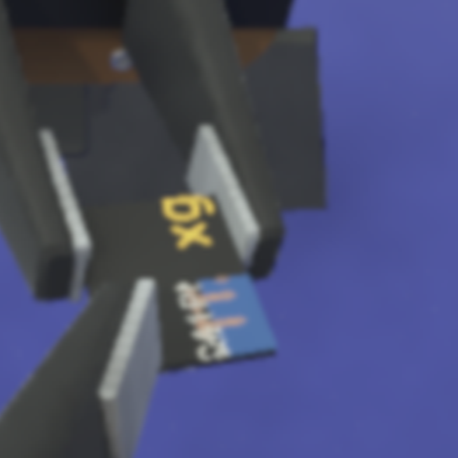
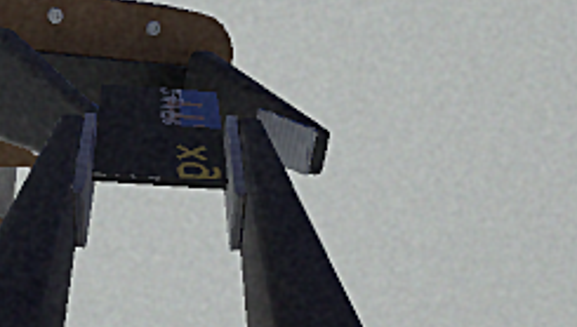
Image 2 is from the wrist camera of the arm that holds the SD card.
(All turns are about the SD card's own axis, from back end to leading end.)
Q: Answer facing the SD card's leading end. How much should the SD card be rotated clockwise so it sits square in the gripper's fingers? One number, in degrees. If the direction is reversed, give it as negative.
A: +4
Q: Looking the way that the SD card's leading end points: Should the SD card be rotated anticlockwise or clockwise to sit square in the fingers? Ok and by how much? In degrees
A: 4 degrees anticlockwise
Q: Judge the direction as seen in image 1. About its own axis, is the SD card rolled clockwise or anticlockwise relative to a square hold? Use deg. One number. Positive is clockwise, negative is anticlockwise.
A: -4
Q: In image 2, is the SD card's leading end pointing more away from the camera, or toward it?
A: Away
